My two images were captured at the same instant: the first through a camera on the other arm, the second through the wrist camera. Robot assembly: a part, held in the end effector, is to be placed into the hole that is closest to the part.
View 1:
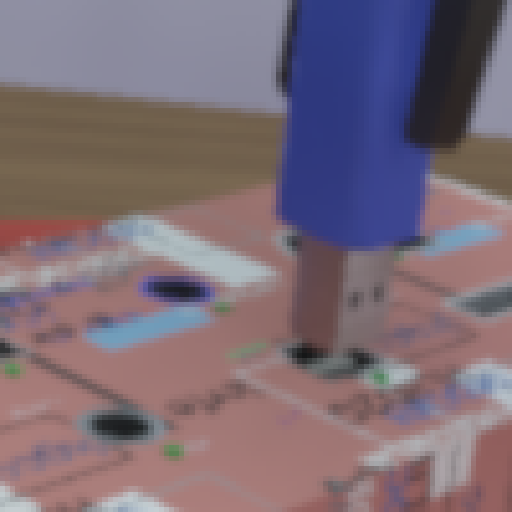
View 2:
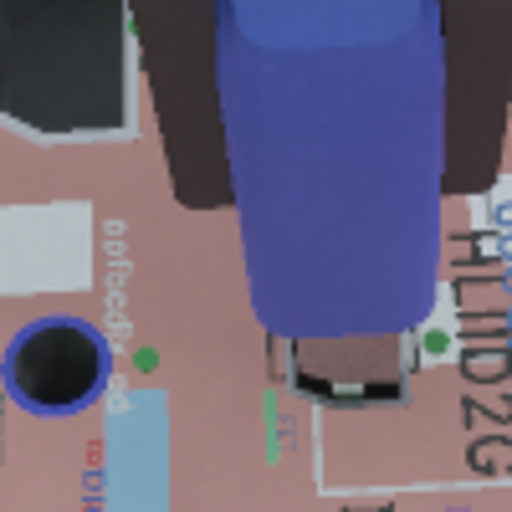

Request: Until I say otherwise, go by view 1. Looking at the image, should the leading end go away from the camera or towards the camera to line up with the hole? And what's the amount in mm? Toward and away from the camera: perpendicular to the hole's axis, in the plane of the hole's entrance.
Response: away, 0.1 mm
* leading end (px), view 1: (332, 337)
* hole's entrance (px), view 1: (328, 357)
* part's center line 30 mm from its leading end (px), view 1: (369, 54)
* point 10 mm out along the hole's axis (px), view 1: (340, 266)
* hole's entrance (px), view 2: (345, 348)
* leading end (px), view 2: (346, 335)
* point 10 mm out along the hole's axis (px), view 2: (342, 290)
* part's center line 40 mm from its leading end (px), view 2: (329, 46)
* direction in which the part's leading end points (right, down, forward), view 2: [0.06, 0.44, 0.89]
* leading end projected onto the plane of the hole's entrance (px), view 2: (347, 348)
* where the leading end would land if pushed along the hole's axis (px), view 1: (329, 357)
